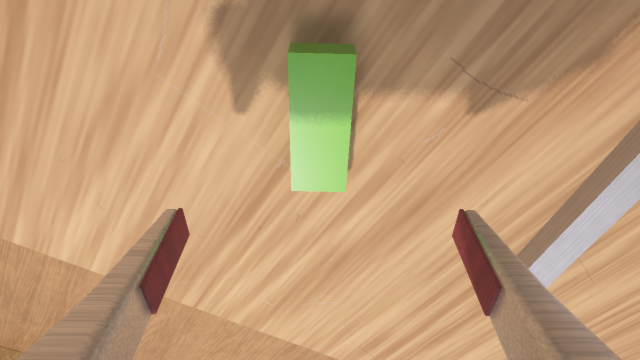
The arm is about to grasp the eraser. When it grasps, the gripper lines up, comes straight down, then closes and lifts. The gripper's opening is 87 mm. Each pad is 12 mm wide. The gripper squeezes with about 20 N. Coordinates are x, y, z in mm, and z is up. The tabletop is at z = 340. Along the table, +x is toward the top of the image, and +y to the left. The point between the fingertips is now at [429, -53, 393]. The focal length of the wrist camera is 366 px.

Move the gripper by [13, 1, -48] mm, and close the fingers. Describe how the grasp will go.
It's held firmly, and lifts cleanly.

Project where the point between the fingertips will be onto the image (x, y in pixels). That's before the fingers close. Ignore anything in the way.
[319, 120]

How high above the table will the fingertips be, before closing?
5 mm

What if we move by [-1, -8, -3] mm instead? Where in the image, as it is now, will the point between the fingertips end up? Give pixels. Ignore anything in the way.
[343, 216]

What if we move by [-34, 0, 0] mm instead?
[320, 289]

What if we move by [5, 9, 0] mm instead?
[292, 208]

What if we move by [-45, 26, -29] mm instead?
[264, 253]
